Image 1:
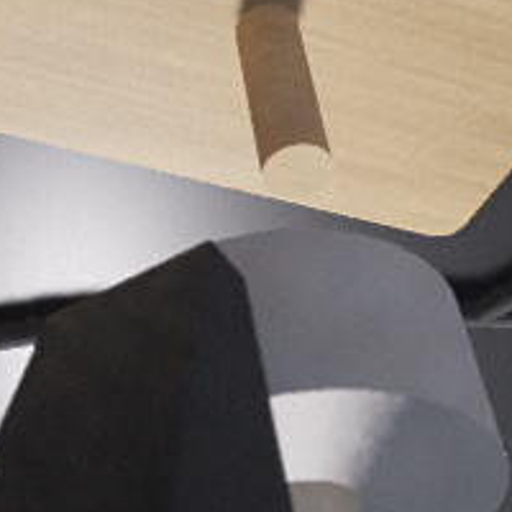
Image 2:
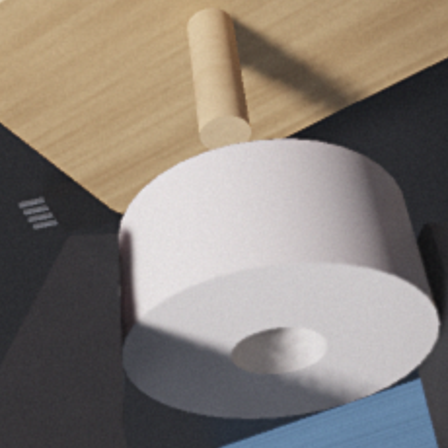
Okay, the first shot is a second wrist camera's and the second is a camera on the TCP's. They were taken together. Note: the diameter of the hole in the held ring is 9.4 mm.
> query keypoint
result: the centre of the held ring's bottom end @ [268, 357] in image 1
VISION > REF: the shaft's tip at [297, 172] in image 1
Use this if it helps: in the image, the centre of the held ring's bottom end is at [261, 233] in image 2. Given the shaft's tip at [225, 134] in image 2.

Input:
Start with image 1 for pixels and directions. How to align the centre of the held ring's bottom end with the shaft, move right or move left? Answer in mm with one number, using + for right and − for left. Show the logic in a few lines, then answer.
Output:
Leading end at [268, 357], shaft at [297, 172]
Gap along the axis ≈ 19.7 mm
Pushed straight on, it lands at [239, 187]
Its miss has a component of 59.9 px left
Scale that way ≈ 11.08 px/mm
Offset = 59.9 / 11.08 = 5.4 mm
=> 5.4
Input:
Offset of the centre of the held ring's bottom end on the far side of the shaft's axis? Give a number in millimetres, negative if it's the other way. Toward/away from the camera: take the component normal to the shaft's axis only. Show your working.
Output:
Image 1: leading end at [268, 357], shaft at [297, 172]
Image 2: leading end at [261, 233], shaft at [225, 134]
Let g be the gap along the axis, d the offset away from image 1's camera, and s the offset to the right in image 1
s ≈ -5.4 mm
In image 1 it looks 14.0 mm out along the axis: 0.7 g + 0.71 d + 0.03 s = 14.0
In image 2 it looks 11.1 mm out along the axis: 0.73 g - 0.33 d + 0.59 s = 11.1
Solving: g = 19.8 mm, d = 0.5 mm
=> 0.5
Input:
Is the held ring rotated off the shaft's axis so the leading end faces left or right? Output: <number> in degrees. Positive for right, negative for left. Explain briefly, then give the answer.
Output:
Leading end at [268, 357]
10 mm back along its center line: [287, 463]
If it were straight, that would be at [286, 463]
The difference has a component of 1.1 px right
At about 13.36 px/mm, that's 1.1 / 13.36 = 0.1 mm
Its tail end leans asin(0.1 / 10) = 1° that way, so its leading end points left
=> -1
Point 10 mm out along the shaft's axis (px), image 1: [315, 253]
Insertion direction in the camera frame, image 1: [-0.06, -0.78, 0.62]
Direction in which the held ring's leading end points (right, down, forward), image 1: [-0.07, -0.78, 0.62]
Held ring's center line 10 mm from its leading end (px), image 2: [273, 313]
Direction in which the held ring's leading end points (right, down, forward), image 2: [-0.05, -0.78, 0.62]
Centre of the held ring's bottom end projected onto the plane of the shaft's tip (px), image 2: [240, 104]
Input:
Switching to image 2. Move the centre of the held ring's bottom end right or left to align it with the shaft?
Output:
Left
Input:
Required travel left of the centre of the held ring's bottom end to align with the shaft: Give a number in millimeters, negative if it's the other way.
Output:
2.4
